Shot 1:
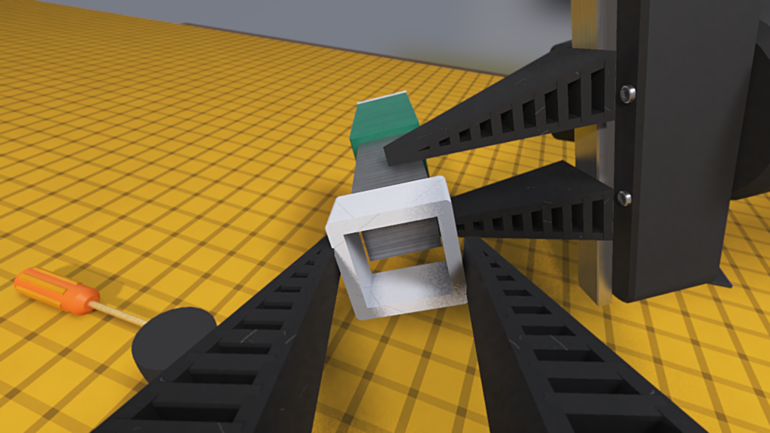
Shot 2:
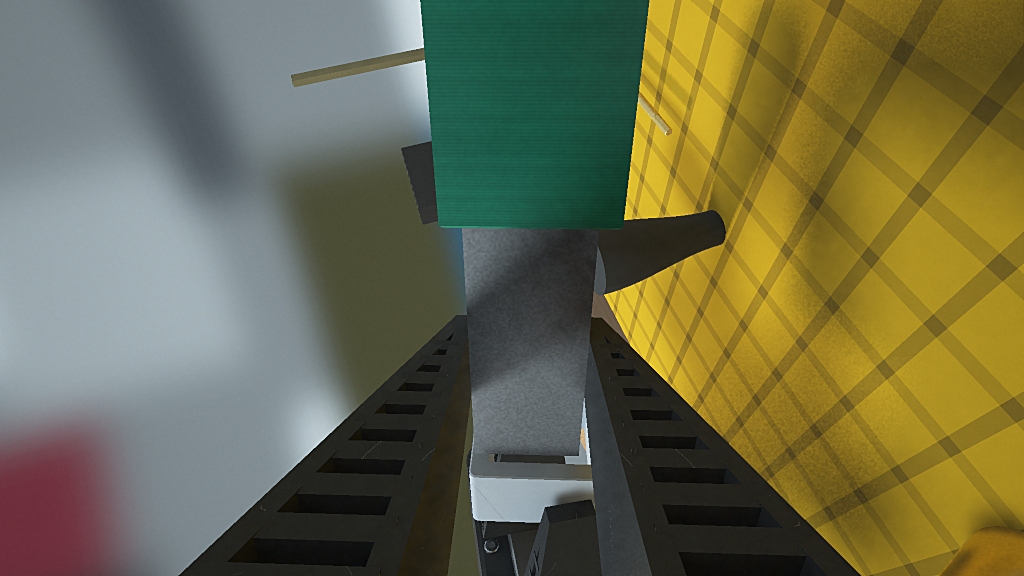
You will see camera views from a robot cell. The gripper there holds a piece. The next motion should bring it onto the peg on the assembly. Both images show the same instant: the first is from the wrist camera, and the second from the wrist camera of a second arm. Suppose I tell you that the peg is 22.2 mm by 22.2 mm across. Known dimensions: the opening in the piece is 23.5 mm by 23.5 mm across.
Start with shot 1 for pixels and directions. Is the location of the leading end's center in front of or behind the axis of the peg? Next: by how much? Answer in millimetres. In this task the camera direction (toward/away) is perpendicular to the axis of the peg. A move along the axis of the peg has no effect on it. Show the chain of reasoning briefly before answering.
Shot 1: leading end at x=400, y=234, peg at x=397, y=222
Shot 2: leading end at x=542, y=420, peg at x=527, y=417
Let g be the gap along the axis, d the offset away from shot 1's camera, and s the offset to the right in shot 1
s ≈ 0.4 mm
In shot 1 it looks 3.6 mm out along the axis: 0.45 g + 0.89 d = 3.6
In shot 2 it looks 0.8 mm out along the axis: 0.71 g - 0.09 d + 0.7 s = 0.8
Solving: g = 1.2 mm, d = 3.5 mm
Final answer: Behind, 3.5 mm
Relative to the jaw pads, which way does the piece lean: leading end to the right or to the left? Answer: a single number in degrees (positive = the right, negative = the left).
0
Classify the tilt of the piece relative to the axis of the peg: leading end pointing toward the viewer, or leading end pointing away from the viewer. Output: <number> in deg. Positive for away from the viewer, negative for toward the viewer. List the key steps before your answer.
If it were straight, the piece would be seen about 29° from end-on
It's seen about 29° from end-on
Its rear end leans 29 - 29 = 0°
Final answer: 0
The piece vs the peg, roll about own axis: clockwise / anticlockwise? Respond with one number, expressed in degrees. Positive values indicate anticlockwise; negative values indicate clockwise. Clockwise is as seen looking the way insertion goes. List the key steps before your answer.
Across its leading end, its midline runs from x=349, y=244 to x=453, y=224
Matched to the peg, that would run from x=349, y=243 to x=453, y=224
So it's rolled about 0°
Final answer: 0
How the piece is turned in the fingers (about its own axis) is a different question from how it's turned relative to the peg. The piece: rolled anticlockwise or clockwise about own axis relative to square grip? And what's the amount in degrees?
Anticlockwise, 13°
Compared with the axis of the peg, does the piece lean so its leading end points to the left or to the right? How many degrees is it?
Right, 3°
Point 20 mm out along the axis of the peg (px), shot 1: x=401, y=258
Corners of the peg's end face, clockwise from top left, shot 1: x=350, y=196, x=428, y=178, x=441, y=246, x=370, y=261
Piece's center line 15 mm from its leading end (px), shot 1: x=400, y=262
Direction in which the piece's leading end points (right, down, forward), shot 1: [0.04, -0.45, 0.89]
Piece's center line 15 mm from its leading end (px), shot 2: x=540, y=461
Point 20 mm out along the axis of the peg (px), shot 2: x=526, y=475
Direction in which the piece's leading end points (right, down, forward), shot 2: [-0.01, -0.82, -0.57]
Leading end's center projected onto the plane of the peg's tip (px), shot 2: x=542, y=417
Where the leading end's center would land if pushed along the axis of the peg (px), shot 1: x=400, y=232
